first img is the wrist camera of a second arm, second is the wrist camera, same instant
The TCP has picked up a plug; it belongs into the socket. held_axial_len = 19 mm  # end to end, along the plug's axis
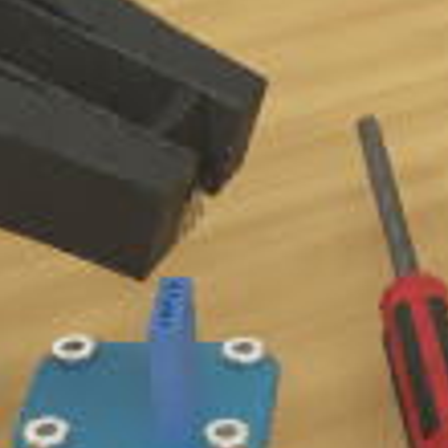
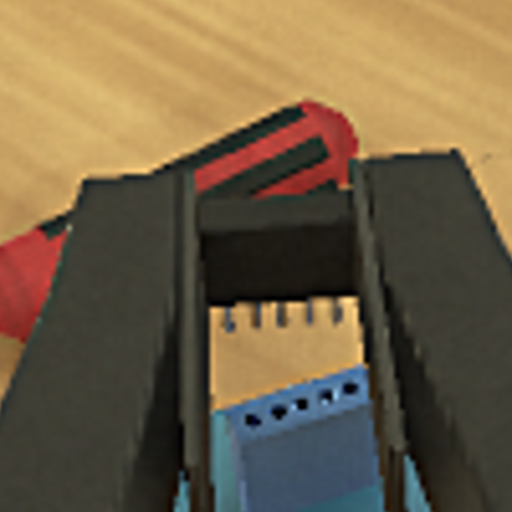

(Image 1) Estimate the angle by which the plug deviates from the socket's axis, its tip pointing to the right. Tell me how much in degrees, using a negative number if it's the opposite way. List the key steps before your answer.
Tip at (185, 234)
10 mm back along its center line: (179, 170)
If it were straight, that would be at (179, 169)
The difference has a component of 0.1 px to the left
At about 7.52 px/mm, that's 0.1 / 7.52 = 0.0 mm
Its tail end leans asin(0.0 / 10) = 0° that way
Answer: 0

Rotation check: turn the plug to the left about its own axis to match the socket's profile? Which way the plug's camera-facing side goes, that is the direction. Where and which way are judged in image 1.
no

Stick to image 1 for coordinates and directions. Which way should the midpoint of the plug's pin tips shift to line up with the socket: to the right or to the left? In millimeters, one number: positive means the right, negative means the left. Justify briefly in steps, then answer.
Tip at (185, 234), socket at (169, 304)
Gap along the axis ≈ 10.9 mm
Pushed straight in, it lands at (191, 302)
Its miss has a component of 22.0 px to the right
Scale that way ≈ 7.25 px/mm
Offset = 22.0 / 7.25 = 3.0 mm
Answer: -3.0
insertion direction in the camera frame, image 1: [0.00, 0.83, 0.56]
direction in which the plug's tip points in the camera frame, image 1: [0.00, 0.82, 0.57]
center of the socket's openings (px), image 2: (302, 403)
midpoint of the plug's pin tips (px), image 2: (282, 324)
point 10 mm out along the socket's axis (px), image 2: (298, 352)
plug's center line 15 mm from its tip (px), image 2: (277, 234)
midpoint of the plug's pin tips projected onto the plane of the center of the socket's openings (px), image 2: (287, 381)
